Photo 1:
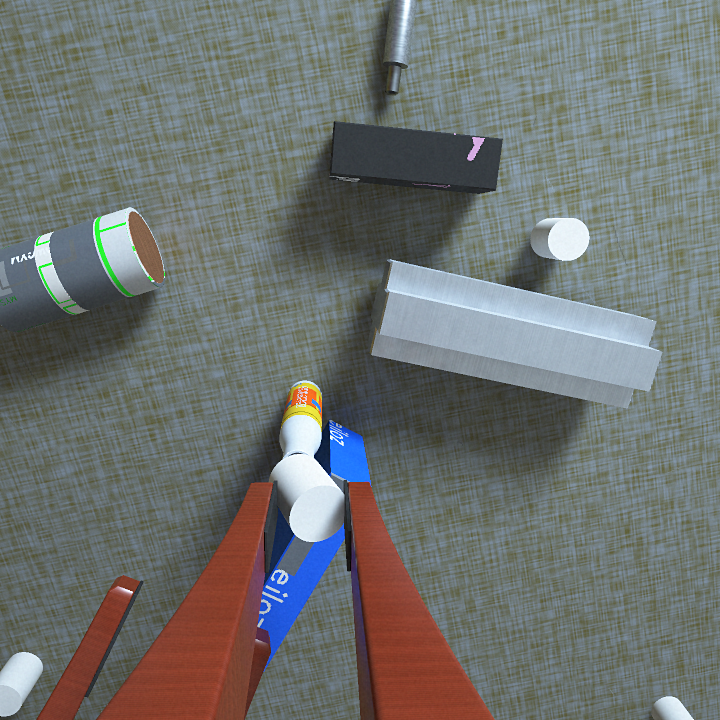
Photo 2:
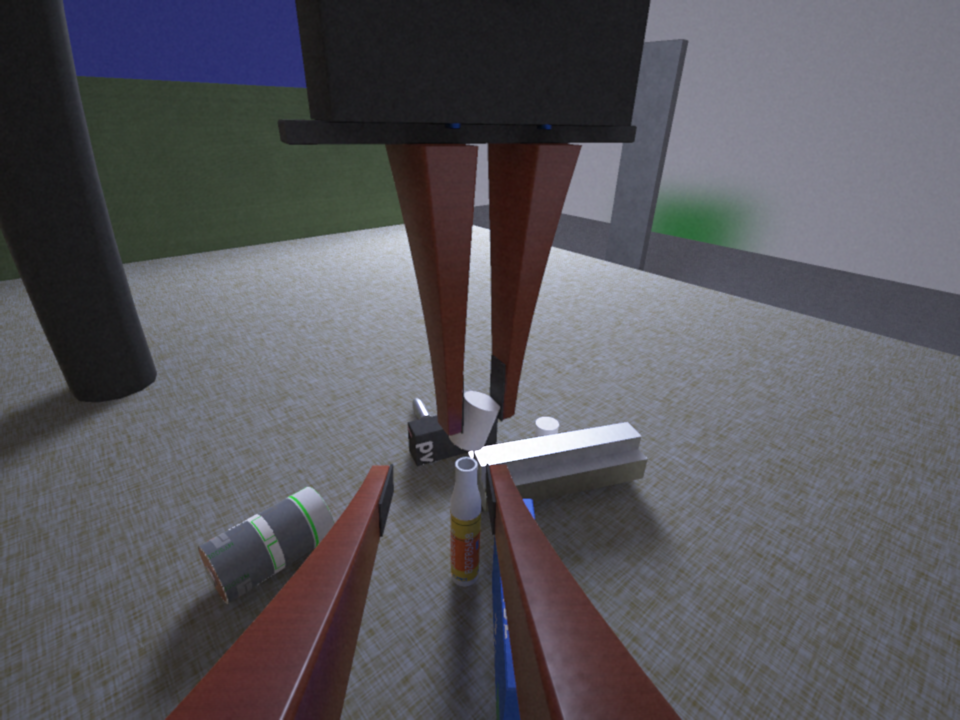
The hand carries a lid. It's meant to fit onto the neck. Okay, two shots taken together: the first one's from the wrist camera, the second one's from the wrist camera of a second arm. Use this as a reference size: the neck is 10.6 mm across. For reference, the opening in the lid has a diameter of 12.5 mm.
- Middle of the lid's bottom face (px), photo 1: (295, 479)
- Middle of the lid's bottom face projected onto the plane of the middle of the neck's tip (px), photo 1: (297, 462)
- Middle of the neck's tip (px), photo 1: (297, 464)
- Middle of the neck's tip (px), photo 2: (466, 464)
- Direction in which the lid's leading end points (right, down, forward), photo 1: [-0.40, -0.26, 0.88]
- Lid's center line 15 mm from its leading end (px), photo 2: (477, 413)
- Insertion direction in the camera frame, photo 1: [-0.06, -0.22, 0.97]
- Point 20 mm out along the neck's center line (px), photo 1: (294, 491)
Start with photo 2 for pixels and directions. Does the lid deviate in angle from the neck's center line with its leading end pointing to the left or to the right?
Left
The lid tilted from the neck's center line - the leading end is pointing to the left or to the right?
Left
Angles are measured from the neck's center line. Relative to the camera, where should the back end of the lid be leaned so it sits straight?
Toward the camera
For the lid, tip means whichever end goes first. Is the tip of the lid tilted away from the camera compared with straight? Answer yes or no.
no
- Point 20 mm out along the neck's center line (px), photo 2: (466, 430)
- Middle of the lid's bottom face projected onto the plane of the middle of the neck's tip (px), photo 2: (465, 463)
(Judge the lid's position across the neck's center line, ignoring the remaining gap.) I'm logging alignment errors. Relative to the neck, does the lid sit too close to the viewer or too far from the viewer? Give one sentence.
It sits too far from the viewer.
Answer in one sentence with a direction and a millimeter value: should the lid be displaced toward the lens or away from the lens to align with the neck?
It should be displaced 0.7 mm toward the lens.
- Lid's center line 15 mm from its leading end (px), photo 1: (311, 502)
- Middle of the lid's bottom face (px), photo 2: (465, 440)
